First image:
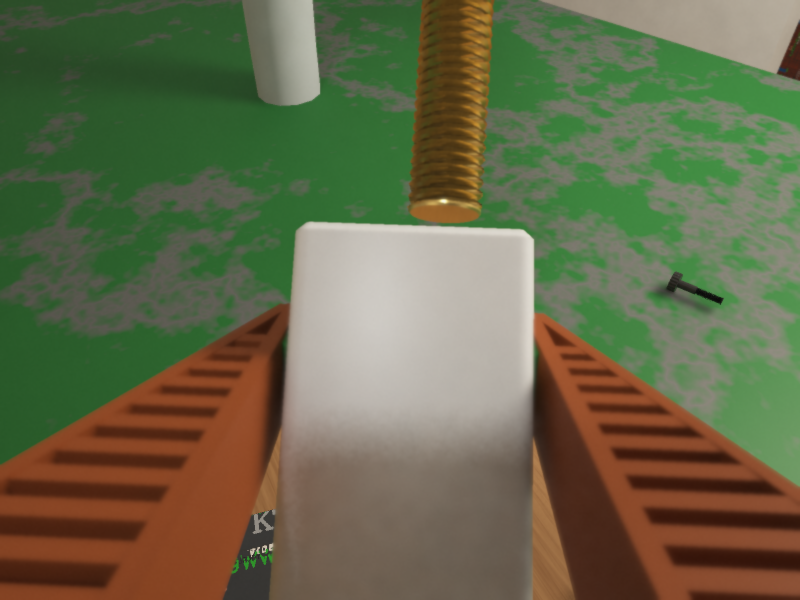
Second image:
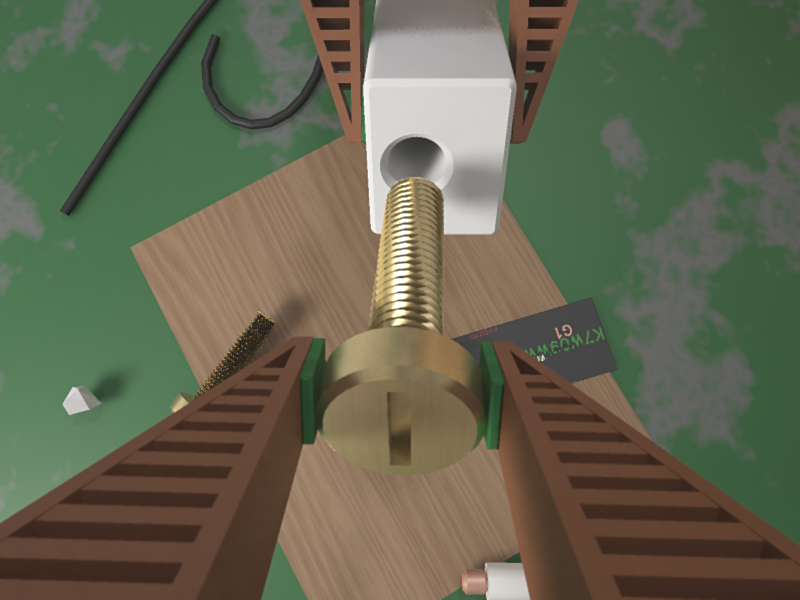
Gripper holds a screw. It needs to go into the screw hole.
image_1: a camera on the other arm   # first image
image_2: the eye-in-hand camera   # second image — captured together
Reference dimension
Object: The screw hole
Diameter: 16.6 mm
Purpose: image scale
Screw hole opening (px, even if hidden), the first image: (441, 260)
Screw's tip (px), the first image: (444, 214)
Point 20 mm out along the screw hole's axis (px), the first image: (444, 166)
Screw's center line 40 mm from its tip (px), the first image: (455, 35)
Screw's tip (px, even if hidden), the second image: (414, 201)
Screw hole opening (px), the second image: (416, 167)
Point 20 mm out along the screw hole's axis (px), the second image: (416, 208)
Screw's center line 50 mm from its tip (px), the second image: (406, 327)
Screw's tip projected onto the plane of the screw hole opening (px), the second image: (415, 179)
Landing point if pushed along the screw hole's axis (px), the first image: (442, 265)
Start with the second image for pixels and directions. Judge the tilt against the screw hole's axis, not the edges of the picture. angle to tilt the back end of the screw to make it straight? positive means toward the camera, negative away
-3.2°
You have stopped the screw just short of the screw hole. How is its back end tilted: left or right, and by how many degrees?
Left, 1.7°
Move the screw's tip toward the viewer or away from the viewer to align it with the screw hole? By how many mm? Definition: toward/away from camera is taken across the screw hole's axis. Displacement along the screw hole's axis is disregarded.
Toward, 4 mm
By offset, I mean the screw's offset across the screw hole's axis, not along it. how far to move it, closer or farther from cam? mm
closer, 4 mm
